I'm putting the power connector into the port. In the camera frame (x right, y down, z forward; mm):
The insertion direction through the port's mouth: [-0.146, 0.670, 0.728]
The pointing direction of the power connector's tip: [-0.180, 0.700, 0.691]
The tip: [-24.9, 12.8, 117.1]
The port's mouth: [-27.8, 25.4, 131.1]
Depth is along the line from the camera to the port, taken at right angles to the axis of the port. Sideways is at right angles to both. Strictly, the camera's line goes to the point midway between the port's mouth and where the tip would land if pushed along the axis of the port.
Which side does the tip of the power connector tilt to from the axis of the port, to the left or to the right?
Left
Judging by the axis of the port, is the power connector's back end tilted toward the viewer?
No
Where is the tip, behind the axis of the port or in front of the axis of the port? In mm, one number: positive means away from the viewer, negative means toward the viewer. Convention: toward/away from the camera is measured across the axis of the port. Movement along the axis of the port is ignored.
-0.2
